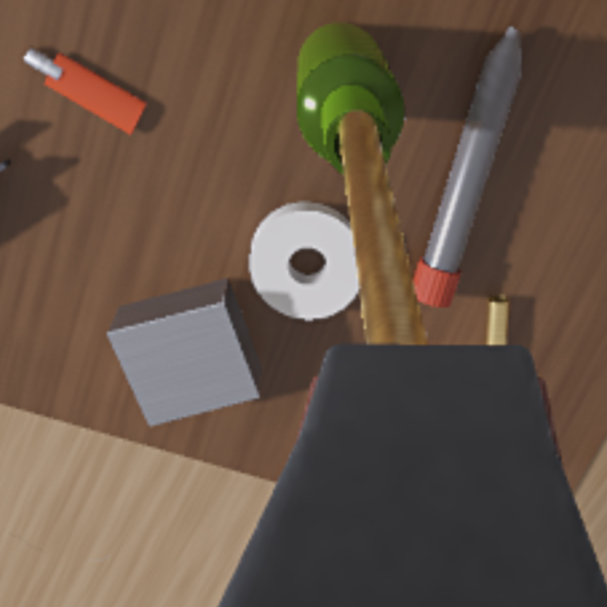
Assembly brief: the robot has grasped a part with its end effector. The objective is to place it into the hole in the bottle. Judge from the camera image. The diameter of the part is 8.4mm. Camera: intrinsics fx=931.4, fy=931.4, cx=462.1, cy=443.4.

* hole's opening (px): (358, 145)
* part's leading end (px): (357, 129)
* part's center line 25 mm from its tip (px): (364, 168)
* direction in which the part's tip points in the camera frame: [-0.15, -0.58, 0.80]
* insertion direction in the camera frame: [-0.15, -0.50, 0.85]
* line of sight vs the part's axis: 17.2 deg
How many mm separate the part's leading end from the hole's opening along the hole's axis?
Can't tell exactly when looking along the axis: about 0 to 15 mm. A look from the side would help.
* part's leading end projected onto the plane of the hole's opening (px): (357, 129)
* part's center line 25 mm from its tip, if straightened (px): (364, 157)
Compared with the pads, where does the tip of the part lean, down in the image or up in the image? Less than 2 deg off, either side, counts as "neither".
up
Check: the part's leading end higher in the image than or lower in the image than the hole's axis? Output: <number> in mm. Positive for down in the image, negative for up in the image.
-3.4
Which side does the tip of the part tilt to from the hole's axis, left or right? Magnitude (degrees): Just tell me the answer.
0.1 deg left
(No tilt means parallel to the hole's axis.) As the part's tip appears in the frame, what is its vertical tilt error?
Tip tilted up
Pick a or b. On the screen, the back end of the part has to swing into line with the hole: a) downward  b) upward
b
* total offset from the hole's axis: 3.4 mm
